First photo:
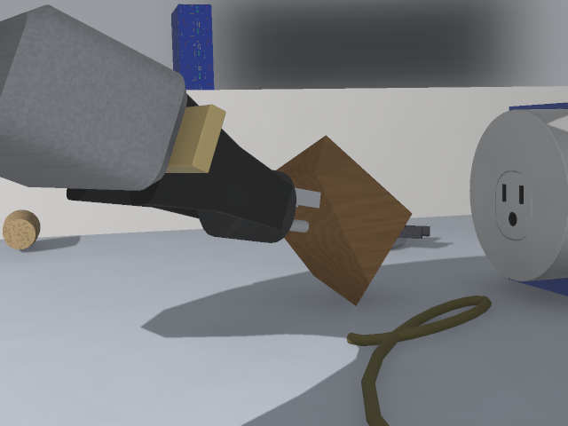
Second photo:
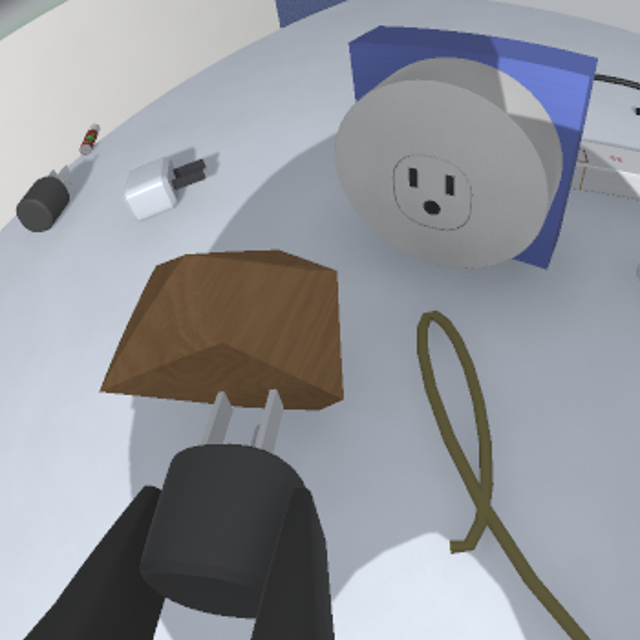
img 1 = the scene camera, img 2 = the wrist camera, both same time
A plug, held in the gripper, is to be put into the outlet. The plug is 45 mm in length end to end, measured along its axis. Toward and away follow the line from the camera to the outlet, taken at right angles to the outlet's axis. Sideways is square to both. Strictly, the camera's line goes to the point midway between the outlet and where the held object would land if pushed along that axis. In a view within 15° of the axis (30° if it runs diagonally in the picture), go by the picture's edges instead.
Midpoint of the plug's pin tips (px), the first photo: (307, 212)
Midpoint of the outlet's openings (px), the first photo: (512, 205)
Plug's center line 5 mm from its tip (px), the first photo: (298, 211)
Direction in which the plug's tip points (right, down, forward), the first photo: [0.75, 0.11, 0.65]
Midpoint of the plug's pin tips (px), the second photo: (258, 413)
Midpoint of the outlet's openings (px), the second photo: (431, 194)
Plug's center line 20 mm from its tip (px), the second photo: (238, 486)
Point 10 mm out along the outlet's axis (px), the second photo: (419, 210)
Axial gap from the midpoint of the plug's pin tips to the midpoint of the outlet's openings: 92.2 mm
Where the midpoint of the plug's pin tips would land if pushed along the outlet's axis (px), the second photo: (414, 187)
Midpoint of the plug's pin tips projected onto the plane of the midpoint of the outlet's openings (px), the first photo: (504, 201)
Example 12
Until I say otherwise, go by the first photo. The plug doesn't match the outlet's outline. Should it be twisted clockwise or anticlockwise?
clockwise
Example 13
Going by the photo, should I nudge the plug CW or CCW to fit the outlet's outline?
Nudge it 3° CW.
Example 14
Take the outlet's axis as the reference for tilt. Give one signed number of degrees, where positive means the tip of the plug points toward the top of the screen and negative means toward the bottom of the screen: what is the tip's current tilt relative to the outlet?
-9
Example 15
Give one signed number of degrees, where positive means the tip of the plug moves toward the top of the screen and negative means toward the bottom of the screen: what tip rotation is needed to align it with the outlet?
9
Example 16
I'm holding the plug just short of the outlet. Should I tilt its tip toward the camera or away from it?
Toward the camera.
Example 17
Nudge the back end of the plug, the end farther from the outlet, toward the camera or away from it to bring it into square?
Away from it
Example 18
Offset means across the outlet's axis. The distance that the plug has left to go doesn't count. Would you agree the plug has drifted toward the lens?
No
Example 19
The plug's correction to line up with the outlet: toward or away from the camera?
Toward
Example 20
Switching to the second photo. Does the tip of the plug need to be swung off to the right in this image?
Yes.
